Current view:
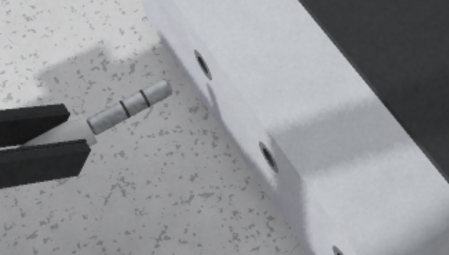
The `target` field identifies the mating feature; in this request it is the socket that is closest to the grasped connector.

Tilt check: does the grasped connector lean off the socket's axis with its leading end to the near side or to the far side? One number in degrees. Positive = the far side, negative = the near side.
0

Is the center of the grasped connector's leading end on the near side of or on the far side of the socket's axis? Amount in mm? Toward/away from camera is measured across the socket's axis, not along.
Unclear from this view: probably between 3.0 mm to the near side and 7.0 mm to the far side. A closer look or another angle would help.

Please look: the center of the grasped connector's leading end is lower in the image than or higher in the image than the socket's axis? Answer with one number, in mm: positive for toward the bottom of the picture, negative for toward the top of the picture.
0.7
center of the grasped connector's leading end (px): (169, 85)
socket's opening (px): (203, 65)
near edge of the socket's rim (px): (204, 64)
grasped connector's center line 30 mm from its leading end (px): (89, 128)
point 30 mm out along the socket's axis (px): (124, 107)
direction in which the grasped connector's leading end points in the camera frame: [0.85, -0.48, 0.21]
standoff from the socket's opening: 13.1 mm
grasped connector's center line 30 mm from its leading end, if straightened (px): (89, 128)
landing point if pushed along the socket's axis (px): (203, 67)
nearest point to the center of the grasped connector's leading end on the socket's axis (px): (168, 83)
